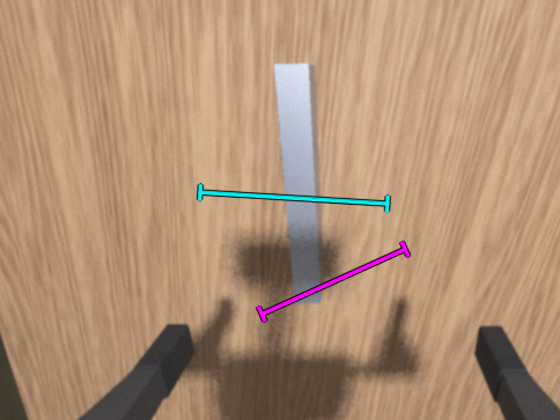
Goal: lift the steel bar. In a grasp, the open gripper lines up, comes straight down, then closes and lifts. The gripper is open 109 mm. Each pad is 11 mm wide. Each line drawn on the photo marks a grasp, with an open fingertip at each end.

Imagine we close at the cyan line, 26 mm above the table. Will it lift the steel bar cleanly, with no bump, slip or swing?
Yes
